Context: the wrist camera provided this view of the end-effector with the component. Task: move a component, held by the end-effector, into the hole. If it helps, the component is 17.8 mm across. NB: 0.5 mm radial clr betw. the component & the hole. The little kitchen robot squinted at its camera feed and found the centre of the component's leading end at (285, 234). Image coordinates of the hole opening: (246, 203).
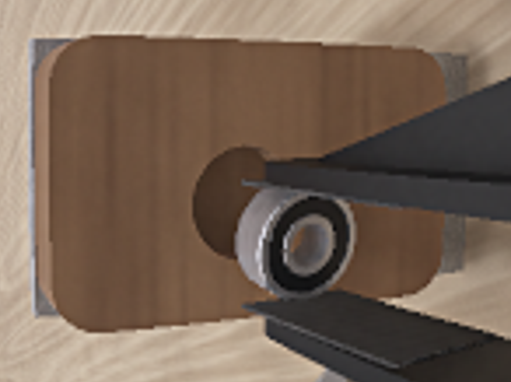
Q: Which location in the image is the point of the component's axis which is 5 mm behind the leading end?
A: (304, 242)
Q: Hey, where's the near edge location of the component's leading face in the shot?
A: (240, 221)
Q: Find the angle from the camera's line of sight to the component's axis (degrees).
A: 38
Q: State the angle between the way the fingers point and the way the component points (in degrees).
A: 8
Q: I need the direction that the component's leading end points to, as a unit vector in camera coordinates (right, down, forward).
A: [-0.48, -0.13, 0.87]
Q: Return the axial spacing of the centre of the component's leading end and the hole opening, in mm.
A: 8.2
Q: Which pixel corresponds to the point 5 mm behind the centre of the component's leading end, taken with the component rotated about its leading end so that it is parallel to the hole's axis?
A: (301, 239)
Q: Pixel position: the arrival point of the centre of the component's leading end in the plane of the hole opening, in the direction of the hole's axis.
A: (262, 226)
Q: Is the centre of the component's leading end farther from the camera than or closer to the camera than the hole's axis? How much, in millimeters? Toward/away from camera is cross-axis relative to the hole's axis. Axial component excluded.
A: 4.0 mm farther
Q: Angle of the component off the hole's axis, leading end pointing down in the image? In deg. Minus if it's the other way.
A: -5
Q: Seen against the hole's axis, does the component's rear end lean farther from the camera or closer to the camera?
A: Farther
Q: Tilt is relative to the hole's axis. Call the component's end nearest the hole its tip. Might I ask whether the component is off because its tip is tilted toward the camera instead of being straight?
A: Yes
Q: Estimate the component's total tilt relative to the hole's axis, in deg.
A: 10
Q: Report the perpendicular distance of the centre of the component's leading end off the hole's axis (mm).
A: 4.9
